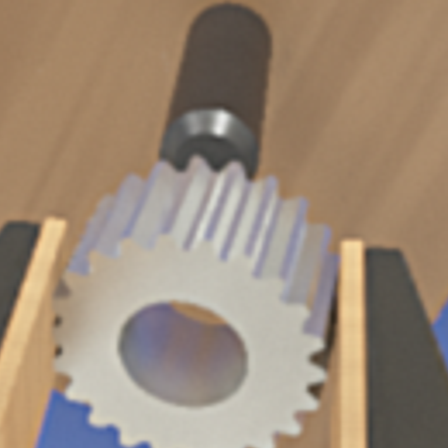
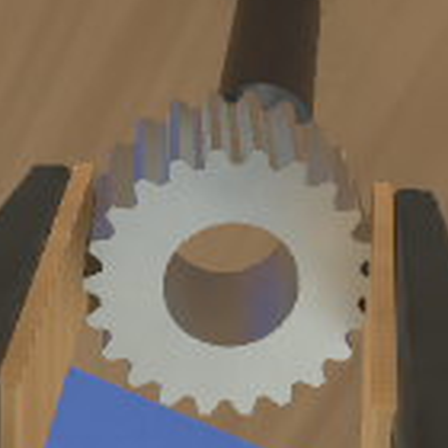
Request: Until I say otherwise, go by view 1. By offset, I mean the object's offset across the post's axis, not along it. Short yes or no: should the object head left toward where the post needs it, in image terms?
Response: Yes

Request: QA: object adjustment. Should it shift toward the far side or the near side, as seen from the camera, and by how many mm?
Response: Near side, 1.9 mm

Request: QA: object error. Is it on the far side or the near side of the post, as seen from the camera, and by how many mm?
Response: Far side, 1.9 mm

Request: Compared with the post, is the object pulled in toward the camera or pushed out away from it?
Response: Pushed out

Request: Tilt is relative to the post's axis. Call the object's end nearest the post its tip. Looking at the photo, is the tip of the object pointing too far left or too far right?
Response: It's pointing too far right.

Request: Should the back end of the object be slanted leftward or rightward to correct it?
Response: It should be slanted rightward.

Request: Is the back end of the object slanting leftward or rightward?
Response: It slants leftward.

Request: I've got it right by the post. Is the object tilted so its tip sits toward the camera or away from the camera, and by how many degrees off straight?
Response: Tip toward the camera, 5°

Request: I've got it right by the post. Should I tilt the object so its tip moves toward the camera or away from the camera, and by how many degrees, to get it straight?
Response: Tip away from the camera, 5°
